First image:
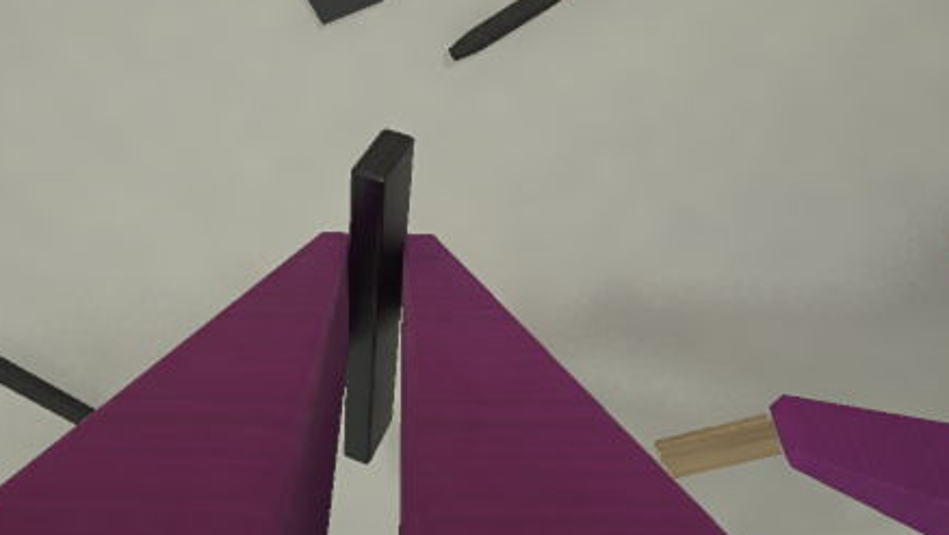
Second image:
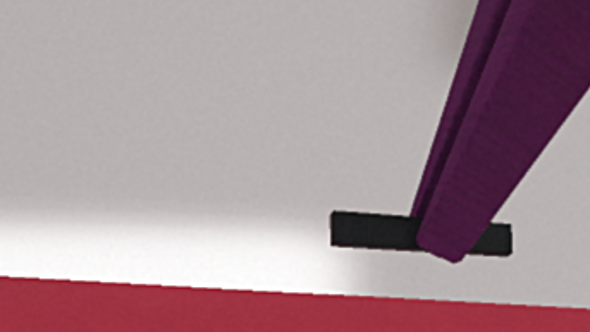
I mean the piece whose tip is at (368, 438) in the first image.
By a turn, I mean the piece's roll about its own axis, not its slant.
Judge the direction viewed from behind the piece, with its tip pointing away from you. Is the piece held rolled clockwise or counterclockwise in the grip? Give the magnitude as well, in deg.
22° clockwise
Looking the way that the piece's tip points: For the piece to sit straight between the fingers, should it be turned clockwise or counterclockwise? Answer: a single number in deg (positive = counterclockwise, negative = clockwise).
22
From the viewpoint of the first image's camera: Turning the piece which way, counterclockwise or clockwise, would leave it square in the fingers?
Counterclockwise
